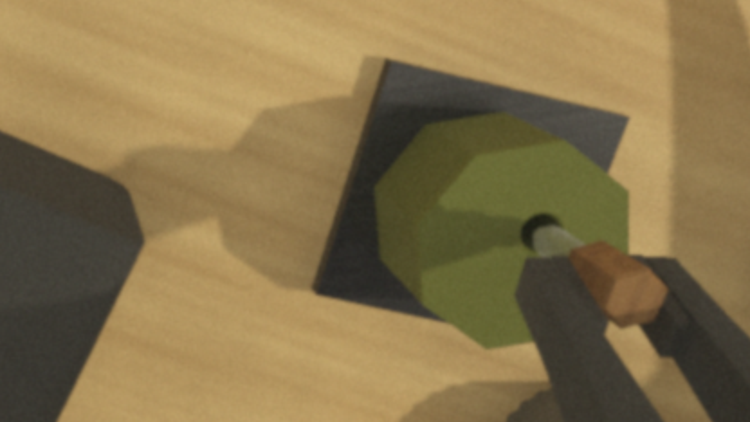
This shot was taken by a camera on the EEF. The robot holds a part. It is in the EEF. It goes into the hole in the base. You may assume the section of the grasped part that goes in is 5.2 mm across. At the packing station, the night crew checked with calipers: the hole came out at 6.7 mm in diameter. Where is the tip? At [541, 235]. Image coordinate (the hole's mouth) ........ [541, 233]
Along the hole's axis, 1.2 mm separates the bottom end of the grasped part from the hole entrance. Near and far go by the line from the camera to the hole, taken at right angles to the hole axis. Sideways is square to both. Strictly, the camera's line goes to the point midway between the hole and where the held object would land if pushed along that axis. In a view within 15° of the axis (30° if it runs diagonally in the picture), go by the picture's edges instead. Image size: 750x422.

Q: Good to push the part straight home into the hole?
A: Yes. It's lined up and straight, so slide it straight in.
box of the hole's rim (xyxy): [520, 213, 561, 252]
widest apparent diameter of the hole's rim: 42 px
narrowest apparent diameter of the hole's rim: 36 px
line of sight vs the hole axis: 30°
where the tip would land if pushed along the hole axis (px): [538, 233]
